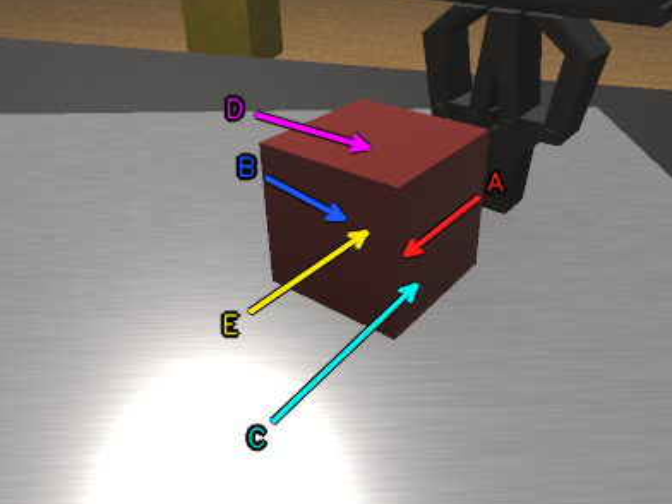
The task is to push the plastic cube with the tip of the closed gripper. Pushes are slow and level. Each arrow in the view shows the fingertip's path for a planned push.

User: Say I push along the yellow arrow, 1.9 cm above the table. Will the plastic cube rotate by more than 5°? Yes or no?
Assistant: No
